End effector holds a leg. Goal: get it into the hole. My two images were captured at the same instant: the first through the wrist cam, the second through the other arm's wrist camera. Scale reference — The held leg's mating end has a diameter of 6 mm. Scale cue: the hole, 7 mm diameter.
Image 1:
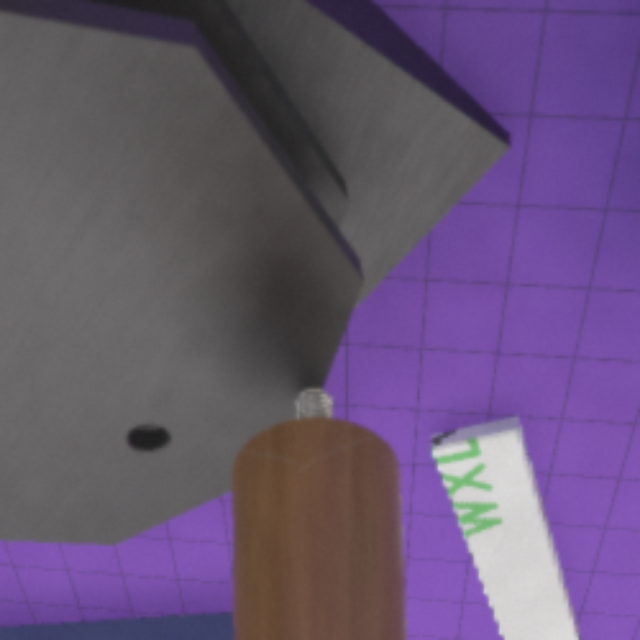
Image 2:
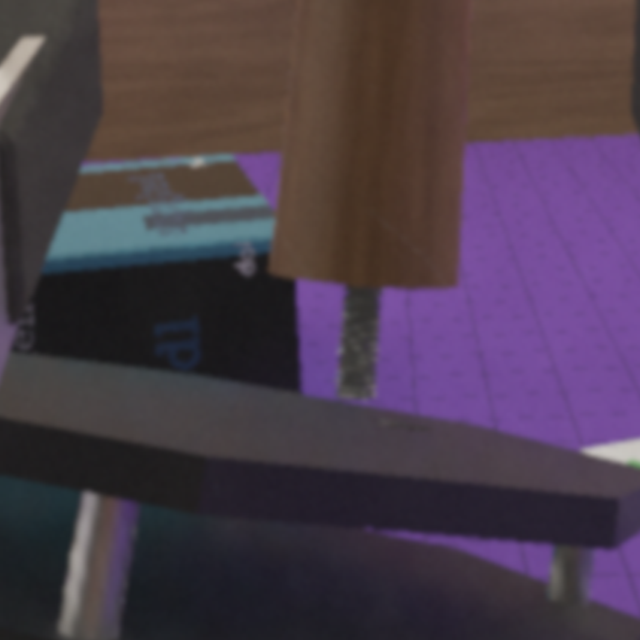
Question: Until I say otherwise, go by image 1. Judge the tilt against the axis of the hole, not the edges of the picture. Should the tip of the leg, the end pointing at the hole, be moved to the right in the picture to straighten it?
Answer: No
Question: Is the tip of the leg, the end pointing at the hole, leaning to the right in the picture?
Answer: Yes
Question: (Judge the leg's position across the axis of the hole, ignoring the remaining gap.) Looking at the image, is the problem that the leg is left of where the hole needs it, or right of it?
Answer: It's right of it.
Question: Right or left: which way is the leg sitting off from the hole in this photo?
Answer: right
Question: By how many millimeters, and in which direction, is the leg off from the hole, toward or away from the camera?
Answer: 6.8 mm toward the camera
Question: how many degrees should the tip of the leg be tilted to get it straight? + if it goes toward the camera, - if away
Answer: +4°
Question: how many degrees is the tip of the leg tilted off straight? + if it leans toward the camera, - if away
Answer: -4°
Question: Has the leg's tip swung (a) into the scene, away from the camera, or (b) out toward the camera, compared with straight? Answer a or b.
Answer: a
